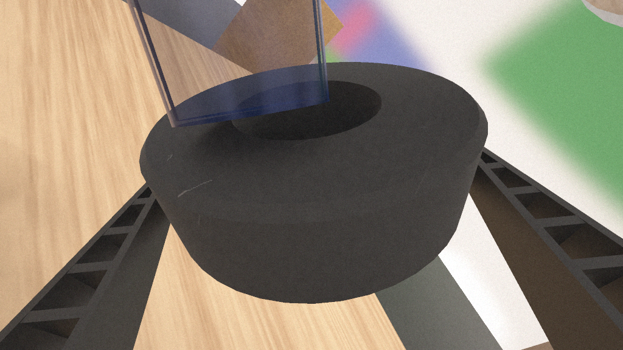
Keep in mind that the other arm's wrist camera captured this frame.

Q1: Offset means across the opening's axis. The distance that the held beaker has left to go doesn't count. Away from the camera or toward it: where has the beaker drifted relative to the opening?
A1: Toward it
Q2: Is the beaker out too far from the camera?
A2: No
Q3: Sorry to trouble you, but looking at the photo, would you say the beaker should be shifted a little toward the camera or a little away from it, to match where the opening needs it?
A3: away
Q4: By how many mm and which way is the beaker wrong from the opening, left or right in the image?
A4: 13 mm left
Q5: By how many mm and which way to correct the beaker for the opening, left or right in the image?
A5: 13 mm right
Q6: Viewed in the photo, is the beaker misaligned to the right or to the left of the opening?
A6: Left
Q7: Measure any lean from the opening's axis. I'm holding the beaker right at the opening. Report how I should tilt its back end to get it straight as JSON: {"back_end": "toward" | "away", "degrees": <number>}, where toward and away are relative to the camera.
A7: {"back_end": "toward", "degrees": 19}
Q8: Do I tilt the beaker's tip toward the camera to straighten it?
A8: No.
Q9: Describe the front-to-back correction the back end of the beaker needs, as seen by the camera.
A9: Leaning toward the camera
